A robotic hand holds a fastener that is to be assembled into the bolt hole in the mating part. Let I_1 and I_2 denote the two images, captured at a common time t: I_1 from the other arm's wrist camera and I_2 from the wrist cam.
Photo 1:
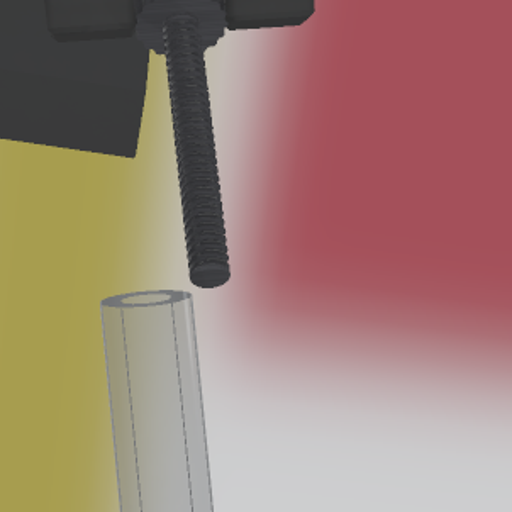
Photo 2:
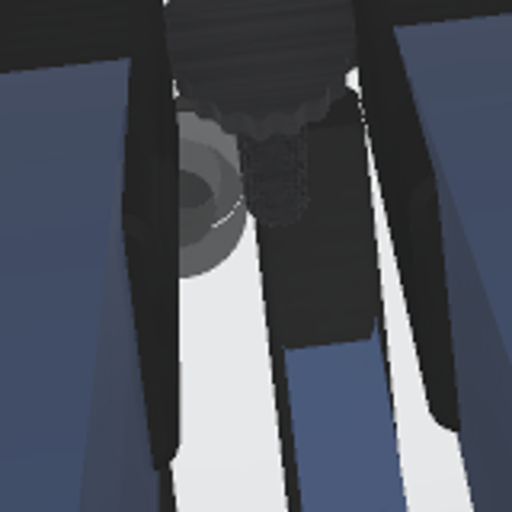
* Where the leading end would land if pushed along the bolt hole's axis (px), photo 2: (276, 194)
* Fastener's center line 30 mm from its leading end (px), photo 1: (181, 25)
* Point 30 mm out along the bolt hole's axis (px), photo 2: (160, 279)
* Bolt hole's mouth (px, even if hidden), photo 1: (146, 299)
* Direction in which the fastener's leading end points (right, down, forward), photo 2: [-0.02, 0.39, 0.92]
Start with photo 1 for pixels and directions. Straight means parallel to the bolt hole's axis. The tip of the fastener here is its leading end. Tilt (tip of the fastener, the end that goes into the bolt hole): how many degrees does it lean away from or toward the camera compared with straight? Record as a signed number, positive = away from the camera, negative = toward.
-21°
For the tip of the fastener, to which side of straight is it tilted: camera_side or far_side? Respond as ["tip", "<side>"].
["tip", "camera_side"]
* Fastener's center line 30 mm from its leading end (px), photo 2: (262, 47)
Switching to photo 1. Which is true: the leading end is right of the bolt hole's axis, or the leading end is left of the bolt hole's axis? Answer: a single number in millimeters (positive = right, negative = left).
6.1
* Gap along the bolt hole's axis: 1.4 mm
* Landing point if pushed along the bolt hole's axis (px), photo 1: (211, 293)
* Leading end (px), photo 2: (276, 197)
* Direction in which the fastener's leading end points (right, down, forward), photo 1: [0.12, 0.92, -0.38]
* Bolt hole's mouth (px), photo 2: (177, 208)
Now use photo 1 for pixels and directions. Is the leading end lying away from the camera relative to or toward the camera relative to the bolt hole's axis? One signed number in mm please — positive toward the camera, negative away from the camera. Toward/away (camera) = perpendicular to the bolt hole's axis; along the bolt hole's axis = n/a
-0.3
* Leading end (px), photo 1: (210, 278)
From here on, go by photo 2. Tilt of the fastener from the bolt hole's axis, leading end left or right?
Right
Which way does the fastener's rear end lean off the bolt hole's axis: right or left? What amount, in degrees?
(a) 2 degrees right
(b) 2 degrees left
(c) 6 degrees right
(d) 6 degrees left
b
